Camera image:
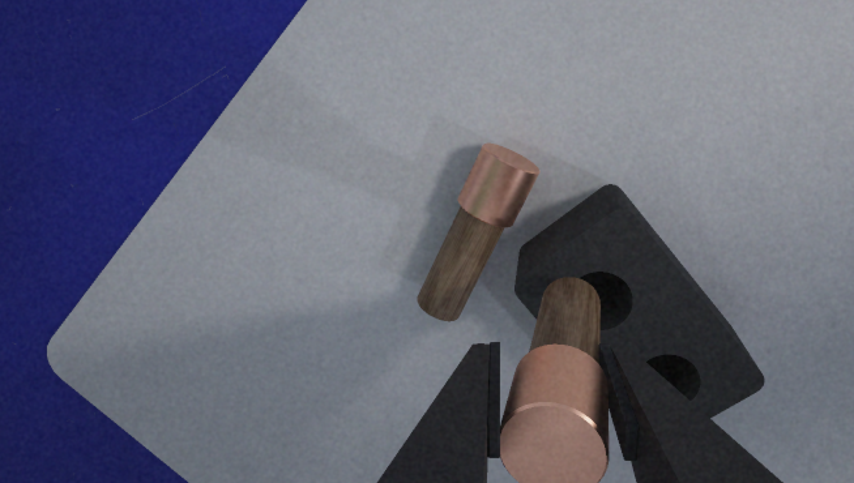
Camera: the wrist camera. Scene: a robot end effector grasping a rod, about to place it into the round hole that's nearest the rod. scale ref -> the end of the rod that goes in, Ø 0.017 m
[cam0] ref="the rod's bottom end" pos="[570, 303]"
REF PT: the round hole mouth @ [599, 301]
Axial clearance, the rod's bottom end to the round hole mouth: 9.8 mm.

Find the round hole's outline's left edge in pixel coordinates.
[567, 304]
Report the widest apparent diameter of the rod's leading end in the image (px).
59
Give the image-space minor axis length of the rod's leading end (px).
52
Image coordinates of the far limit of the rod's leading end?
[574, 329]
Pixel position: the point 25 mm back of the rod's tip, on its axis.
[565, 348]
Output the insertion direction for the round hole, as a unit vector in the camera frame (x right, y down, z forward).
[0.12, -0.26, 0.96]
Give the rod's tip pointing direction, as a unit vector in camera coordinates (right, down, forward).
[0.22, -0.26, 0.94]
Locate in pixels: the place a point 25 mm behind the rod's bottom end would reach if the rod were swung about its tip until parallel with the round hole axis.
[574, 349]
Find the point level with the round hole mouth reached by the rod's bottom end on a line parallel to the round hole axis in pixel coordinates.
[569, 289]
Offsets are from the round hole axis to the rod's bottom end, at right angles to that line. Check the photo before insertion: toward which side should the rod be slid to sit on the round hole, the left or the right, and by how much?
The right, 9 mm
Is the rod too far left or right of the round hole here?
left
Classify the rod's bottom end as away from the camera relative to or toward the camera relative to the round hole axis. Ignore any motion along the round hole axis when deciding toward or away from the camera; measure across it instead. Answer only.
toward
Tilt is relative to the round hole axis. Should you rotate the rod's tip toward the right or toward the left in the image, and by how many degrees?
Toward the left, 5.5°
